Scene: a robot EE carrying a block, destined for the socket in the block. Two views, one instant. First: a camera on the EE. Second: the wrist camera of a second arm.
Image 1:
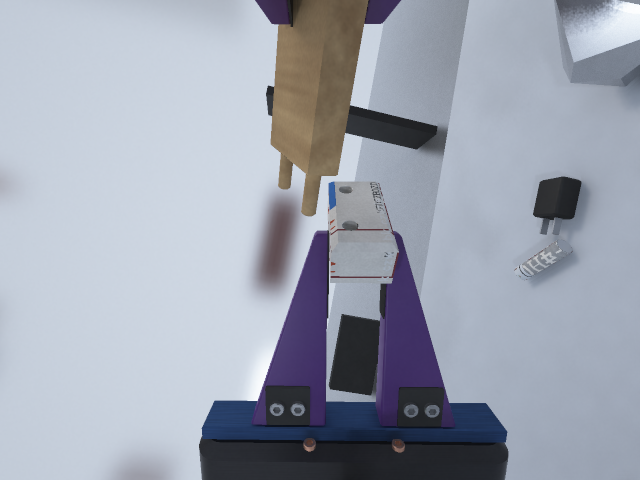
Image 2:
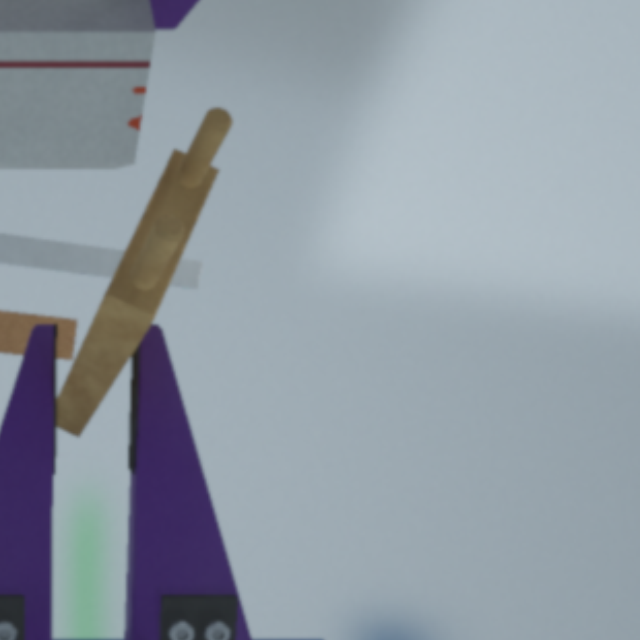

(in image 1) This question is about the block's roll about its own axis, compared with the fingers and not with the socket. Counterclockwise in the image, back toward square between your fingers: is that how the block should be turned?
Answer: No
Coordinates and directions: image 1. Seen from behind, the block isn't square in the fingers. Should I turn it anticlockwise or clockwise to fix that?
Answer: clockwise
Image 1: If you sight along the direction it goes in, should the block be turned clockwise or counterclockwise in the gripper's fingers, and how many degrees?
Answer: Clockwise, 24 degrees
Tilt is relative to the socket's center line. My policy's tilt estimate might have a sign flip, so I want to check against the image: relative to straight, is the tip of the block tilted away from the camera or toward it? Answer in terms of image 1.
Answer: The tip is tilted toward the camera.
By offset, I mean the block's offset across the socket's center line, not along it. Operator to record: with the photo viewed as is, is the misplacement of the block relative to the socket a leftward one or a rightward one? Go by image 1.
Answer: Leftward
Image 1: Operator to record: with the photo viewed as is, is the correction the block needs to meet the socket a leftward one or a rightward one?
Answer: Rightward
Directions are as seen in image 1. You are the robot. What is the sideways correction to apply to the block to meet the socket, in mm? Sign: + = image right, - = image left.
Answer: +17.4 mm
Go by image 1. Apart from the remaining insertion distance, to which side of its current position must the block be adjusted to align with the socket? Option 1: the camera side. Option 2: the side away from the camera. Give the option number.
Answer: 2
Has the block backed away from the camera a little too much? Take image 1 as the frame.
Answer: No
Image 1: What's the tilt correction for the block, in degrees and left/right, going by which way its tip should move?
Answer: 8° right
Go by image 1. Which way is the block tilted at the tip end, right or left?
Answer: Left
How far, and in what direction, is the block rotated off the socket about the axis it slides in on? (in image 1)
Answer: 23 degrees counterclockwise
